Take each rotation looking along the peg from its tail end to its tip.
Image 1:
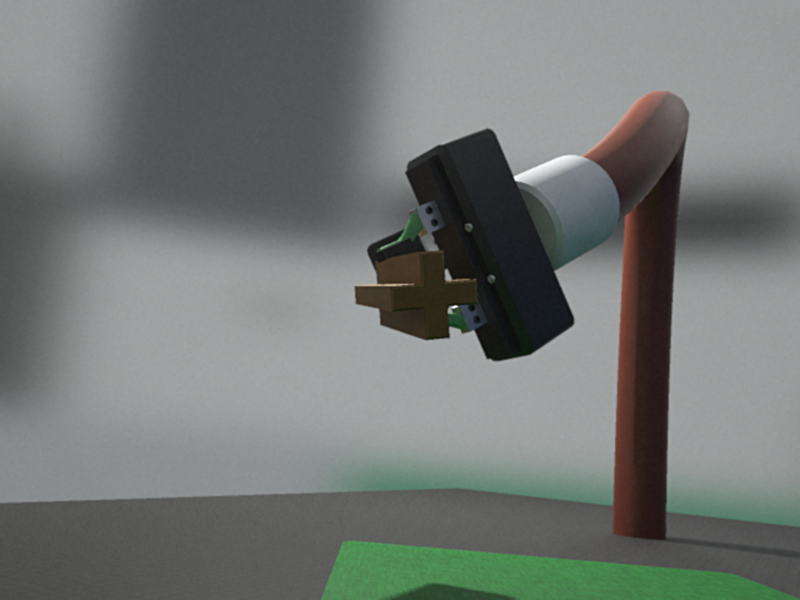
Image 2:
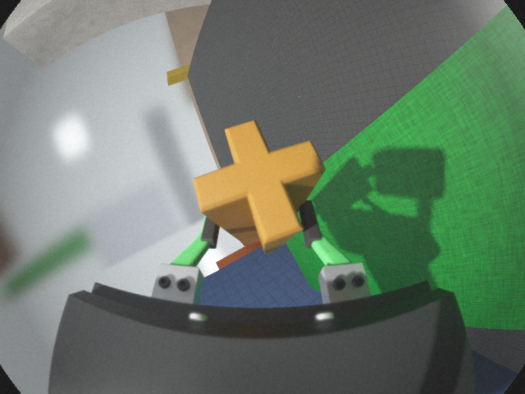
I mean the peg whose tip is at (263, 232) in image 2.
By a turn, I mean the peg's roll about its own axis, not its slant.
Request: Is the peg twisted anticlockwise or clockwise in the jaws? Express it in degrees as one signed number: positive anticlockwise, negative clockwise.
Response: 19
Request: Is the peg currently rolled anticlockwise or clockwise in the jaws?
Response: anticlockwise
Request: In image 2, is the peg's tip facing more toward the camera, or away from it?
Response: away
